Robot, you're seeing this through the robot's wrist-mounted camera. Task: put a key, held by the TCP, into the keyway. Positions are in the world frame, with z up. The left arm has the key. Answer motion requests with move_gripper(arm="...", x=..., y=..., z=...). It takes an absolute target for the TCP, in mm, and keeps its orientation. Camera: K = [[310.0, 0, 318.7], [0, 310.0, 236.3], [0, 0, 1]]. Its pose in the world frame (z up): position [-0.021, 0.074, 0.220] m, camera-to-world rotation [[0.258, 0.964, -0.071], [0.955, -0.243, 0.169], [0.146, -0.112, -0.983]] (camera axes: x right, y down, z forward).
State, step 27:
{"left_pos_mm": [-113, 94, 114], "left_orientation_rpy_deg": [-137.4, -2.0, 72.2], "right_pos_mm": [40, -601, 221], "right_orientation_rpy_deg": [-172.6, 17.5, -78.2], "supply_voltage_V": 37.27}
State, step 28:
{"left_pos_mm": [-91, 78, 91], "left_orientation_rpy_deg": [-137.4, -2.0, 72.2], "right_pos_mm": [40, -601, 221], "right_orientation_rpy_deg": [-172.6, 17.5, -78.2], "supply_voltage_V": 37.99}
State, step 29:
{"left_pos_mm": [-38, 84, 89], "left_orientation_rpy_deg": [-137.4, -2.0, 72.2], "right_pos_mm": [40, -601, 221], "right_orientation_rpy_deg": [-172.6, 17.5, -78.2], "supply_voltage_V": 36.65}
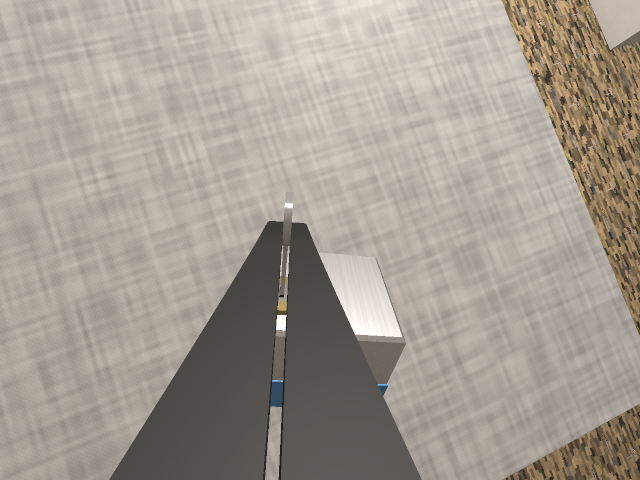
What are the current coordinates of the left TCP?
[-38, 84, 89]

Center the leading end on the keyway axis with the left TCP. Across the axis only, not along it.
move_gripper(arm="left", x=-43, y=86, z=83)
